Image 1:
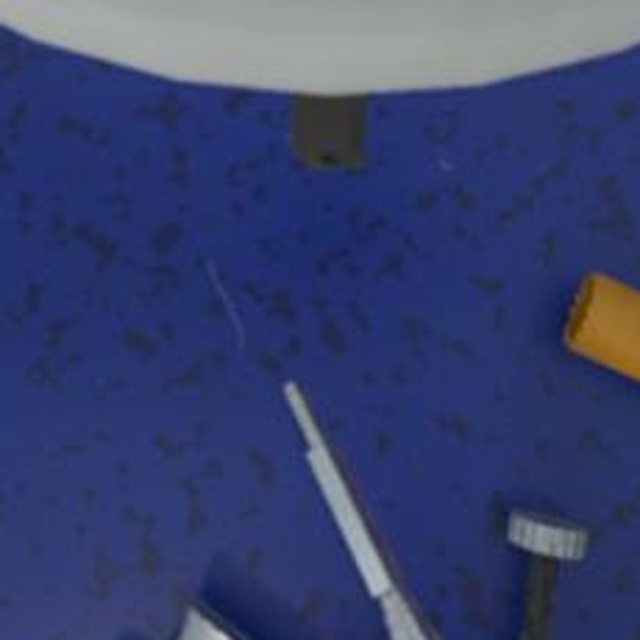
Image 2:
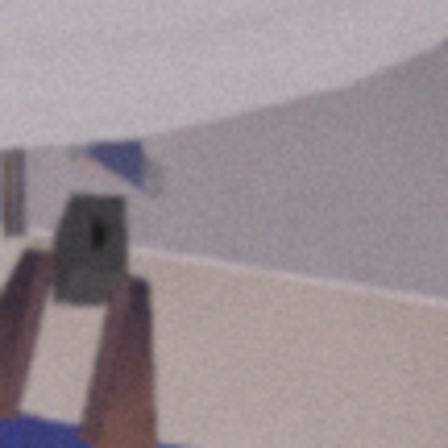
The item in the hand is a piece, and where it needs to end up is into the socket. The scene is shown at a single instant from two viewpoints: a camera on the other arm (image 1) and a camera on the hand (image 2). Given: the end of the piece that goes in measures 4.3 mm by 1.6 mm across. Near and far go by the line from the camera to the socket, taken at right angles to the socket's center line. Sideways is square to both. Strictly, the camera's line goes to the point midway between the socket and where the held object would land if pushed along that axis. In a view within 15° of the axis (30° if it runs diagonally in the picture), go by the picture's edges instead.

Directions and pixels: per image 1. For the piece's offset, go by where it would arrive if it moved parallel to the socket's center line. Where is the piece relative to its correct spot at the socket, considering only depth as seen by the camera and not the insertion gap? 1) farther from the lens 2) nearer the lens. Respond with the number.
1
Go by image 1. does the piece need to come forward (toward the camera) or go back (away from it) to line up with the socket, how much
forward, 0.9 mm
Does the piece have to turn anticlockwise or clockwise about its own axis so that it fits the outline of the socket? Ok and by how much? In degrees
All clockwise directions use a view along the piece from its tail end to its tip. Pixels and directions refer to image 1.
Unclear from this view: probably between 18° clockwise and 12° anticlockwise. I'd look again from closer, or from another side.
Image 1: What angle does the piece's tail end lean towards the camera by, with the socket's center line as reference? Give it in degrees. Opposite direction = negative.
8
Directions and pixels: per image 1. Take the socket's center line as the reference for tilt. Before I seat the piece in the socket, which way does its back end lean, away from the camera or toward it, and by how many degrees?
Toward the camera, by 8 degrees.
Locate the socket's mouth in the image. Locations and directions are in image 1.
[329, 159]
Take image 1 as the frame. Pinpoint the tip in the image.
[292, 384]
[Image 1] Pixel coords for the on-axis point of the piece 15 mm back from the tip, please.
[356, 518]
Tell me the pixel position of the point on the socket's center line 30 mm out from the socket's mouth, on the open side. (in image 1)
[320, 427]
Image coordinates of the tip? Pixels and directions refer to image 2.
[159, 181]
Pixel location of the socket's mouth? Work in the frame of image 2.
[99, 232]
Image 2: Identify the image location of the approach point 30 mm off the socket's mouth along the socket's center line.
[134, 169]
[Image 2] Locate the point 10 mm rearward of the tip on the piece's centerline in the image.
[124, 157]
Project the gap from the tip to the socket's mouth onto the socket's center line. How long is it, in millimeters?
25.7 mm
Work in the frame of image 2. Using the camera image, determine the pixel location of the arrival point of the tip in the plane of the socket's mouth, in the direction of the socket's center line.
[126, 233]
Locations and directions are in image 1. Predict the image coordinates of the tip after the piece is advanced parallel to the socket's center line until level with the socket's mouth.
[302, 160]
